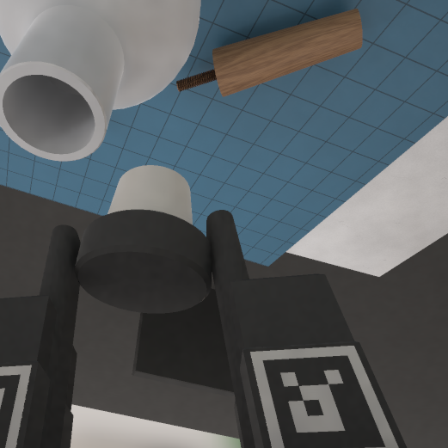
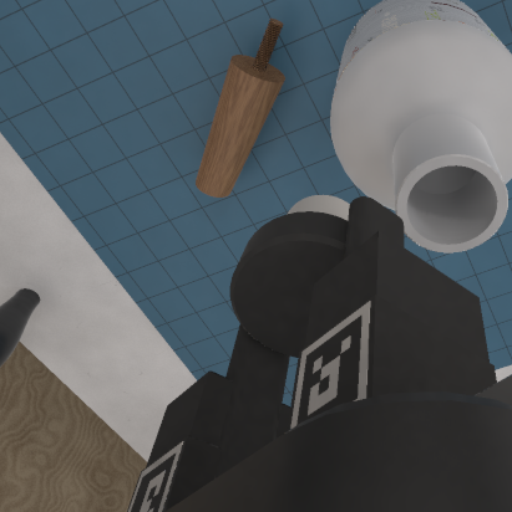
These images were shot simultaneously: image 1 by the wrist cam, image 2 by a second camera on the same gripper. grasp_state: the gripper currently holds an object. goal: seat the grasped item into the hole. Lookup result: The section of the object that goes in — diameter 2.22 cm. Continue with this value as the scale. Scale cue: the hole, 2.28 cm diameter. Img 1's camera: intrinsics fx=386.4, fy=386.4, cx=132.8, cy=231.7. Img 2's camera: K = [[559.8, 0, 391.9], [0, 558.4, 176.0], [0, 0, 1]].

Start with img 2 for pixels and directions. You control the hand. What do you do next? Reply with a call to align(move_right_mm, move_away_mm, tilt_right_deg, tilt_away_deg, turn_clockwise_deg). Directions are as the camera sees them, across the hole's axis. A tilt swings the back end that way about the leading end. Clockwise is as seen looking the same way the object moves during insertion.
align(32.0, -2.9, 2, 2, 0)
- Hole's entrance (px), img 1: (49, 118)
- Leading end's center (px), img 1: (153, 191)
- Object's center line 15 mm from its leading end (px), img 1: (147, 237)
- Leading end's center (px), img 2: (323, 229)
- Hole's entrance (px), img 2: (452, 206)
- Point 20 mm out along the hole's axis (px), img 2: (463, 251)
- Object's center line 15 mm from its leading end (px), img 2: (315, 264)
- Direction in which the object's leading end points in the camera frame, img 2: [0.01, -0.42, 0.91]
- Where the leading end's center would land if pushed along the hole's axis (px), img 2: (325, 221)
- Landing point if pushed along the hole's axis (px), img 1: (155, 180)

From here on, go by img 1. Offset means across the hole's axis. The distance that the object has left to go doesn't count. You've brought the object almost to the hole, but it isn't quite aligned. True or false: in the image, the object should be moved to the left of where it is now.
True

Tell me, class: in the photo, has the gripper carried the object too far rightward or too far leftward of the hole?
It has carried it too far rightward.
